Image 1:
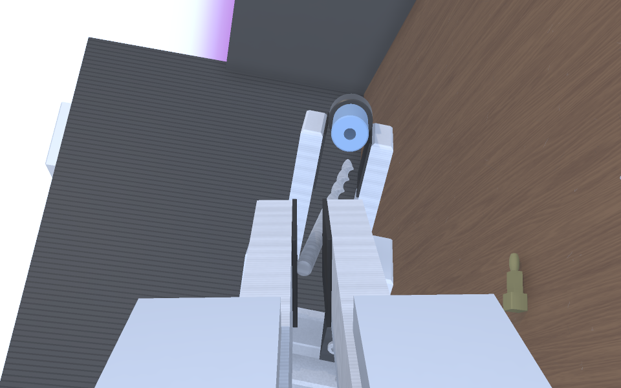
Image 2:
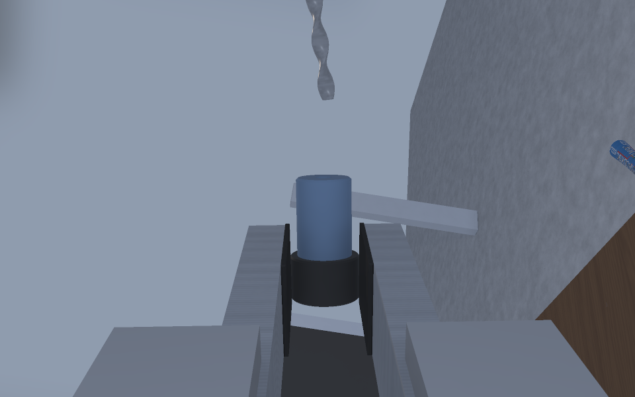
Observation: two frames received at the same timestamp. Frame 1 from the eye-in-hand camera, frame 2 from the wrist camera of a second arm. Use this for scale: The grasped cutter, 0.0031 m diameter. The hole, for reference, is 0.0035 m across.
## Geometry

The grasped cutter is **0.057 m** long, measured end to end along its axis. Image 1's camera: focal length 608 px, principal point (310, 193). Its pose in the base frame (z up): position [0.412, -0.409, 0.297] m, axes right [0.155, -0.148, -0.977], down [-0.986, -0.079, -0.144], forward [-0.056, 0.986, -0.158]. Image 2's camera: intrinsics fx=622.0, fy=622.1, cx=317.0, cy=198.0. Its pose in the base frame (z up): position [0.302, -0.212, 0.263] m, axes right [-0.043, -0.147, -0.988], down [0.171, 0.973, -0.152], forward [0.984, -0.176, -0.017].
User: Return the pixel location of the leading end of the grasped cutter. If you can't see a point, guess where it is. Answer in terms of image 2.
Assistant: (327, 99)
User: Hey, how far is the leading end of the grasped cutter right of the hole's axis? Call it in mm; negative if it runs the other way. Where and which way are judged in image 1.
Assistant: 0.2
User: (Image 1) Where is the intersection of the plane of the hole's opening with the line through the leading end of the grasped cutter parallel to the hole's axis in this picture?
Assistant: (350, 148)
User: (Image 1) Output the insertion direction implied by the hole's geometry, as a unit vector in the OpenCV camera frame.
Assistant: [0.07, -0.36, 0.93]
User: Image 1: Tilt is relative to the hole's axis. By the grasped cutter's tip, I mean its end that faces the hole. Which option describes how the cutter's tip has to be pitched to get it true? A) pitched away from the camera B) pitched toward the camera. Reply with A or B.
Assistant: A
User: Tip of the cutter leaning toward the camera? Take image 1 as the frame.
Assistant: Yes
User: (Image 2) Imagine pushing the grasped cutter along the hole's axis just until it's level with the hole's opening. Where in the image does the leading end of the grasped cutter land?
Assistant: (328, 179)
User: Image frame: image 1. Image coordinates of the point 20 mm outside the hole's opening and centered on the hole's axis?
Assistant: (348, 154)
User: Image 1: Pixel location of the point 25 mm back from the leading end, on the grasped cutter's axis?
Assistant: (333, 200)
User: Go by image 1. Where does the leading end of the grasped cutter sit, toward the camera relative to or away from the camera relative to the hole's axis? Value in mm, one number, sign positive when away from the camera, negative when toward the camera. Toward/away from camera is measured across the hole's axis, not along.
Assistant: 4.3
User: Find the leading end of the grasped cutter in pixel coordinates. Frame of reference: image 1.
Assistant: (349, 164)
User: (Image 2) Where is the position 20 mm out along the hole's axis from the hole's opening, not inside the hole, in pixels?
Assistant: (322, 72)
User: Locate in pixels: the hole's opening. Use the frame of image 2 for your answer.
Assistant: (323, 177)
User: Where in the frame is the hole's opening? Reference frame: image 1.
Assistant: (349, 134)
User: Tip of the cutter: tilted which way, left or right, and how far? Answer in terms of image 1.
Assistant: 8° to the right
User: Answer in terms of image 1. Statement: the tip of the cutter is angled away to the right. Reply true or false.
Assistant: true
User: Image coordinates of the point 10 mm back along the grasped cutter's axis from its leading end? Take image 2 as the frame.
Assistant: (320, 44)
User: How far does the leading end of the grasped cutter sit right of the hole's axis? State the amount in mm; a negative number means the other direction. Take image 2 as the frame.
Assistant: 1.0
